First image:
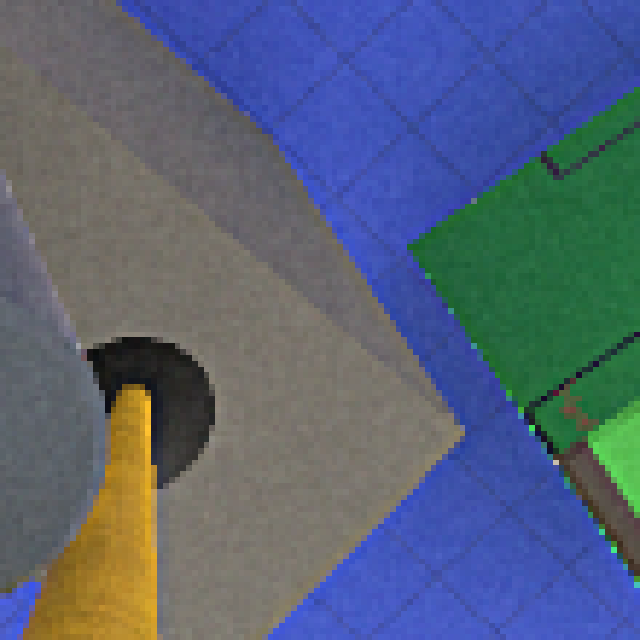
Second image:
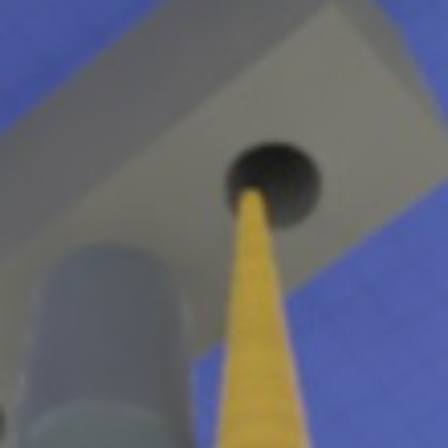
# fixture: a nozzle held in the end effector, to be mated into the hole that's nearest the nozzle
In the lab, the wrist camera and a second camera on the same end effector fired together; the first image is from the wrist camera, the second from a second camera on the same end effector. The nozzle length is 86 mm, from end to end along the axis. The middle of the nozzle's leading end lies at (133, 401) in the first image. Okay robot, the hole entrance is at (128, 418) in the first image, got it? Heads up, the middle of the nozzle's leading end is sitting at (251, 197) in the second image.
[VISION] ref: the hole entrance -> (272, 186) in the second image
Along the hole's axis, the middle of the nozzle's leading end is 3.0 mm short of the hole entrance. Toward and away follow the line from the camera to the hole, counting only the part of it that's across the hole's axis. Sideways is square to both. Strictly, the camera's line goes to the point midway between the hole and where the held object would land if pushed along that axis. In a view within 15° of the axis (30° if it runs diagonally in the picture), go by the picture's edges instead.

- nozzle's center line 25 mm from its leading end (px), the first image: (98, 598)
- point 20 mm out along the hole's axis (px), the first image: (196, 567)
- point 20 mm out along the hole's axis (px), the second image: (288, 262)
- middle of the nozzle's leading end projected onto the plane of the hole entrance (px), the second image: (249, 187)
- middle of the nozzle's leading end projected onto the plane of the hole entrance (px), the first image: (123, 380)
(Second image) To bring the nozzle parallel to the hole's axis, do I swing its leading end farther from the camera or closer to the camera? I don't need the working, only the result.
farther
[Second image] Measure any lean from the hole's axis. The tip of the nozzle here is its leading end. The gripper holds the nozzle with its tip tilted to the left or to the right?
The tip is tilted to the right.
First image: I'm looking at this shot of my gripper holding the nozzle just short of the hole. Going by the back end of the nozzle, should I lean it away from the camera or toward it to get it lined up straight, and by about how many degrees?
Away from the camera, 7°
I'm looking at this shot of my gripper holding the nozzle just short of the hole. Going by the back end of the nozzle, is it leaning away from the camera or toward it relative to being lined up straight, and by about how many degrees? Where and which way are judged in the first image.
Toward the camera, 7°
